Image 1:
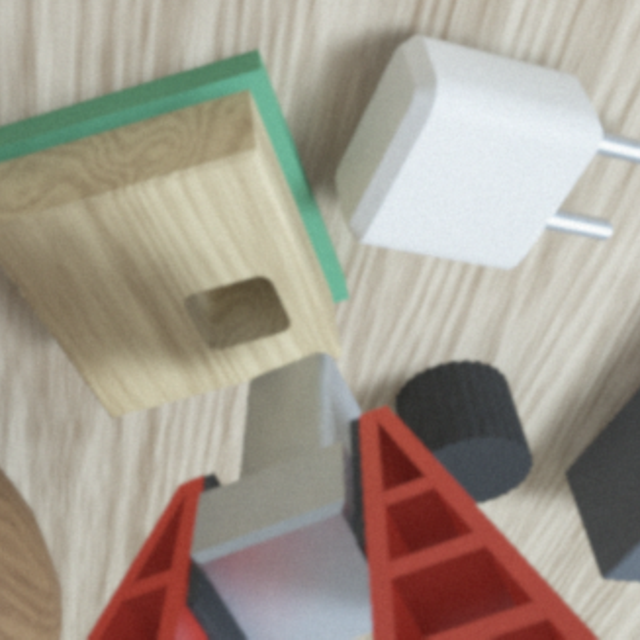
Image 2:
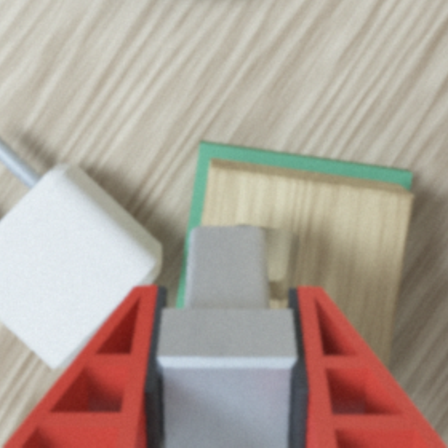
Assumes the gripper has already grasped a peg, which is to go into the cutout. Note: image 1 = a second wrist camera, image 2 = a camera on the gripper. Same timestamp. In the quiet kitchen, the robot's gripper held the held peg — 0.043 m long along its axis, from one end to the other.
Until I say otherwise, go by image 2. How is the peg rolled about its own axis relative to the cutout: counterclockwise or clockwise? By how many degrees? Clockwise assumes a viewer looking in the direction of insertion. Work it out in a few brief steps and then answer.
Across its leading end, its midline runs from (193, 255) to (262, 256)
Matched to the cutout, that would run from (193, 251) to (261, 260)
So it's rolled about 8° counterclockwise
Answer: Counterclockwise, 8 degrees

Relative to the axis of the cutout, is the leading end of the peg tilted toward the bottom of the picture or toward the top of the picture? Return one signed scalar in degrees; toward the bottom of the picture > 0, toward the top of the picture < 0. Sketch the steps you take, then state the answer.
Leading end at (227, 255)
30 mm back along its center line: (226, 358)
If it were straight, that would be at (232, 303)
The difference has a component of 59.4 px toward the bottom of the picture
At about 5.79 px/mm, that's 59.4 / 5.79 = 10.3 mm
Its tail end leans asin(10.3 / 30) = 20° that way, so its leading end points toward the top of the picture
Answer: -20

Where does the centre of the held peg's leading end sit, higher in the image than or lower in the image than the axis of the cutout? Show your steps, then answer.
Leading end at (227, 255), cutout at (261, 262)
Gap along the axis ≈ 17.5 mm
Pushed straight in, it lands at (225, 235)
Its miss has a component of 27.3 px toward the top of the picture
Scale that way ≈ 4.36 px/mm
Offset = 27.3 / 4.36 = 6.3 mm
Answer: Higher

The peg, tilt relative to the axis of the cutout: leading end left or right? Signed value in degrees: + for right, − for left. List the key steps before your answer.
Leading end at (227, 255)
30 mm back along its center line: (226, 358)
If it were straight, that would be at (232, 303)
The difference has a component of 5.0 px left
At about 5.88 px/mm, that's 5.0 / 5.88 = 0.9 mm
Its tail end leans asin(0.9 / 30) = 2° that way, so its leading end points right
Answer: 2
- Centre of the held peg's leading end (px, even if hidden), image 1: (304, 397)
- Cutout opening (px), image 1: (238, 314)
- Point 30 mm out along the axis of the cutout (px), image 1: (250, 460)
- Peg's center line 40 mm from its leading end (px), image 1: (302, 576)
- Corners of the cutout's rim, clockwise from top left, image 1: (178, 297), (268, 272), (295, 329), (209, 353)
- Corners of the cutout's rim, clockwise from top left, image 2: (230, 222), (301, 232), (291, 302), (220, 293)
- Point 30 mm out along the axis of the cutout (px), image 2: (271, 305)
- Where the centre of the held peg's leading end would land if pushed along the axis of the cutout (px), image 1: (293, 318)
